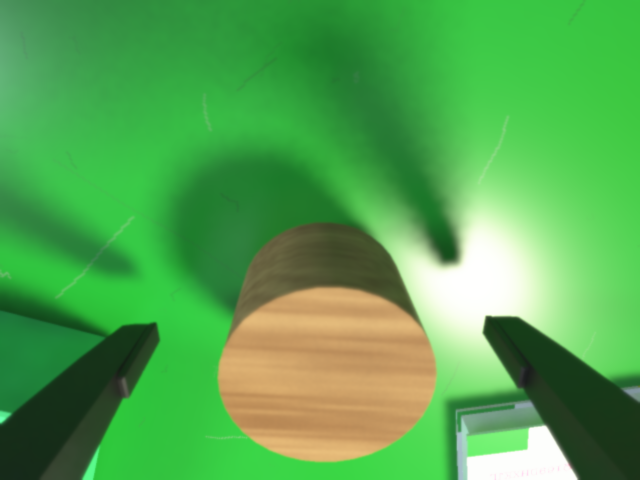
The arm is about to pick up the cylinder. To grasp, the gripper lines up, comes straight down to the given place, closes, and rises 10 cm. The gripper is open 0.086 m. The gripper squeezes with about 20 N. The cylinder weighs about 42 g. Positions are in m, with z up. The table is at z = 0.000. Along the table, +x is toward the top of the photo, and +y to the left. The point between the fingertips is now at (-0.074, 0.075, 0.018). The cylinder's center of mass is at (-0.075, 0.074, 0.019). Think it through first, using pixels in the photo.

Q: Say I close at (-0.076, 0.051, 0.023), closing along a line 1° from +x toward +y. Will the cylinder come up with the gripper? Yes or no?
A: Open fingertips: (429, 178) and (403, 462)
Their height above the table: 0.023 m
Way in: clear.
The fingers overlap it by 0.015 m from their tips.
They only catch its edge, so the first finger pushes it aside.
Answer: No
